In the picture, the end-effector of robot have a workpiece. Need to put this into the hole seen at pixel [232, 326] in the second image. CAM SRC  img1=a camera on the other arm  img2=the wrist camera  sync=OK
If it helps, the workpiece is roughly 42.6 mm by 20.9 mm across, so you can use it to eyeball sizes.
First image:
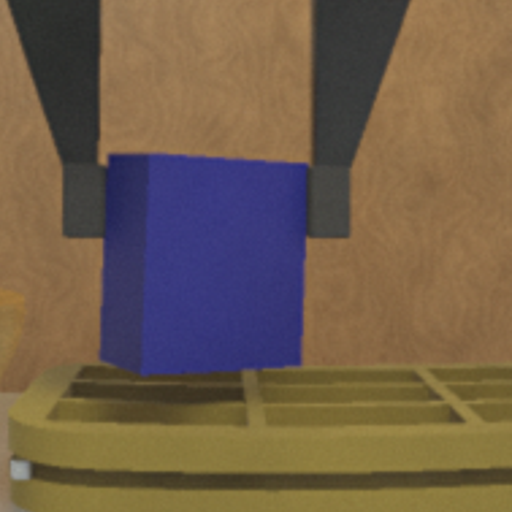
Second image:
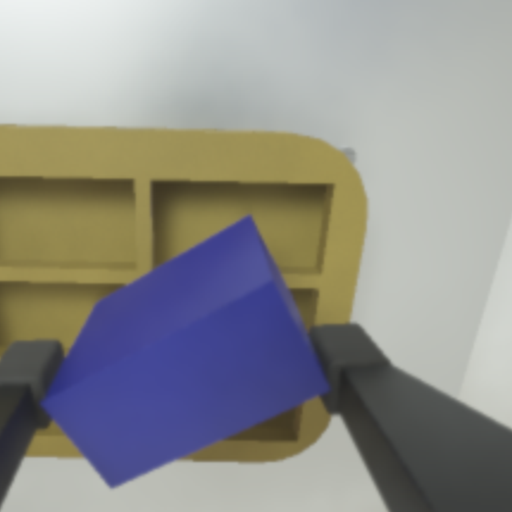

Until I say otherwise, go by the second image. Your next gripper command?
Turn the workpiece 32° clockwise, as seen from its rear end. Shift the workpiece 10 mm right and 12 mm away from the camera. Then push it straight in.
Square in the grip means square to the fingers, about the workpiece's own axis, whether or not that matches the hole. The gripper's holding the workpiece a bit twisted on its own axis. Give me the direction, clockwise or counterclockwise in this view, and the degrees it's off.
Counterclockwise, 27°
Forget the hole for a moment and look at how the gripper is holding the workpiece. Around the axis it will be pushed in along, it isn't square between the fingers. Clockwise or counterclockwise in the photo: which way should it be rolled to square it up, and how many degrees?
clockwise, 27 degrees
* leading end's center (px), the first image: (201, 364)
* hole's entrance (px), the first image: (155, 392)
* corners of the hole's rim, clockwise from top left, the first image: (71, 381), (244, 386), (246, 402), (60, 397)
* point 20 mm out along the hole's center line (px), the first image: (155, 311)
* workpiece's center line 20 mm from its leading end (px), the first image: (204, 280)
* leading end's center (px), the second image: (191, 297)
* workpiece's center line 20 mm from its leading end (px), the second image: (188, 328)
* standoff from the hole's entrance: 9 mm
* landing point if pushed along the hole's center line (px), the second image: (191, 285)
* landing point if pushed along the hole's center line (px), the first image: (201, 402)
